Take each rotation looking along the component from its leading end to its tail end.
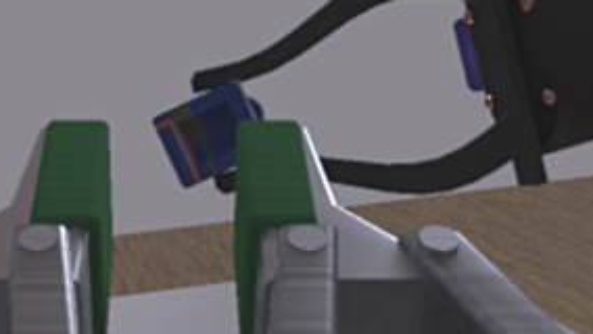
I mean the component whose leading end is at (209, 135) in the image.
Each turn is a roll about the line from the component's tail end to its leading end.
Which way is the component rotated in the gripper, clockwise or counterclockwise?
Counterclockwise
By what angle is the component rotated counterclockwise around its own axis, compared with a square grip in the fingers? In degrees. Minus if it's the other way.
12
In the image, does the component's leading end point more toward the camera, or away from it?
Toward
